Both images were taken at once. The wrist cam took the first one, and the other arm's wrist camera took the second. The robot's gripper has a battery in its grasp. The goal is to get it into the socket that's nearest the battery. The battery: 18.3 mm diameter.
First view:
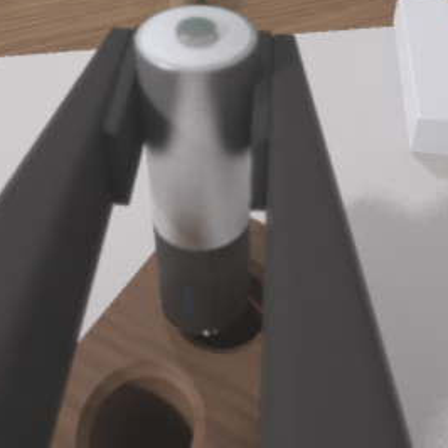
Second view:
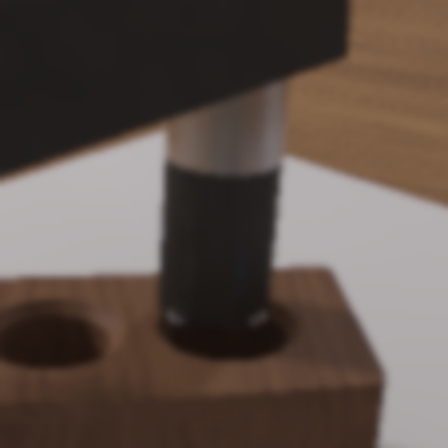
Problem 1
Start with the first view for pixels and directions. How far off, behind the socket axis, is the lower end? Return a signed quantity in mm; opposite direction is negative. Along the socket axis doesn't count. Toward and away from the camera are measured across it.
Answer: 1

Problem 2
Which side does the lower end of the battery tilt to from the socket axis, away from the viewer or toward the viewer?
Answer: toward

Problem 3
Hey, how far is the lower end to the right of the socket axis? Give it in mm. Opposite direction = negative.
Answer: -4

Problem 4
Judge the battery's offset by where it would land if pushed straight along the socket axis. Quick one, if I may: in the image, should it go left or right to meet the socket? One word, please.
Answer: right
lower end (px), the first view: x=204, y=295
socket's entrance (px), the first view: x=225, y=300
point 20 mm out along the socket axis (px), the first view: x=224, y=241
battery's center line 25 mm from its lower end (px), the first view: x=202, y=213
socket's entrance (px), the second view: x=228, y=325
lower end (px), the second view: x=213, y=306
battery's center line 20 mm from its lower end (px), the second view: x=221, y=191
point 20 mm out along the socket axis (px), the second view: x=232, y=211
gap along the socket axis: 2 mm
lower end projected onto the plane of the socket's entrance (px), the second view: x=212, y=314
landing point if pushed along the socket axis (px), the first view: x=204, y=299
